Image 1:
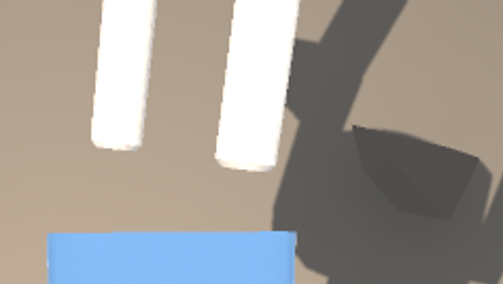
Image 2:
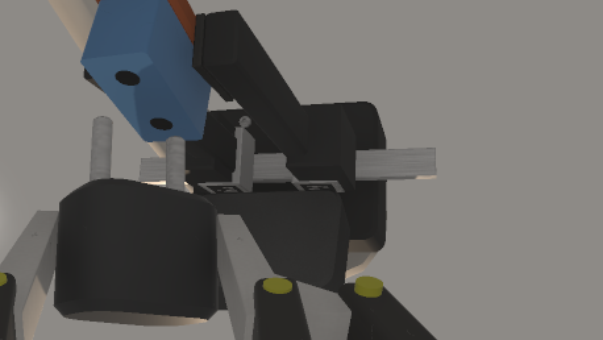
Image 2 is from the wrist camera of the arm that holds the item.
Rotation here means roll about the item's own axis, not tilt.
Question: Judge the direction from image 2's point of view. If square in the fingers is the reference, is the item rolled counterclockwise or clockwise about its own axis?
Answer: Clockwise

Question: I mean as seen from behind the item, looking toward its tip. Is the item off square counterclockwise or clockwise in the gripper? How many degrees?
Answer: 31 degrees clockwise
